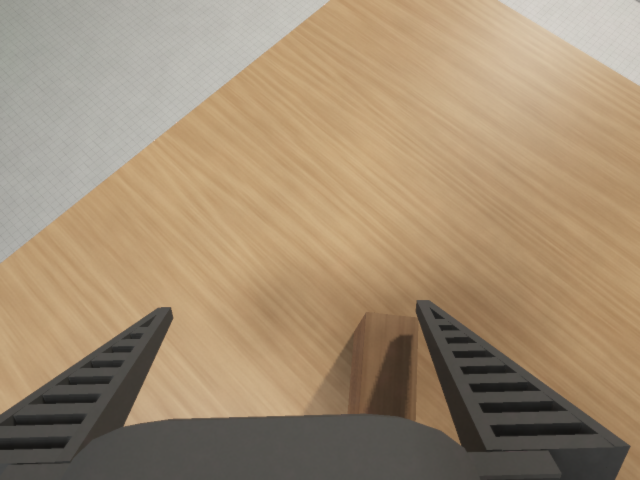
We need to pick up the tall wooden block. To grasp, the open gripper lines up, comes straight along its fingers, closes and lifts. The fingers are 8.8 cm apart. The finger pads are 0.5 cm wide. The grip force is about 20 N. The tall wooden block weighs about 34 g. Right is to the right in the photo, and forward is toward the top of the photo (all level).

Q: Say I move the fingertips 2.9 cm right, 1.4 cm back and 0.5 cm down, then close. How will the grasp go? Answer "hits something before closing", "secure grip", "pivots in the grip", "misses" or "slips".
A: slips

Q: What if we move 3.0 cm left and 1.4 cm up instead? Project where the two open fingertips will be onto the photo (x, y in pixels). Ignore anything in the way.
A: (66, 305) and (334, 298)

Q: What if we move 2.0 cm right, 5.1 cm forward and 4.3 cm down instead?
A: (255, 225) and (428, 220)

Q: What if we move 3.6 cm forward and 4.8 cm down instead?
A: (215, 256) and (389, 252)

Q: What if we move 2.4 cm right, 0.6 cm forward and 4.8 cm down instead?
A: (259, 314) and (442, 310)
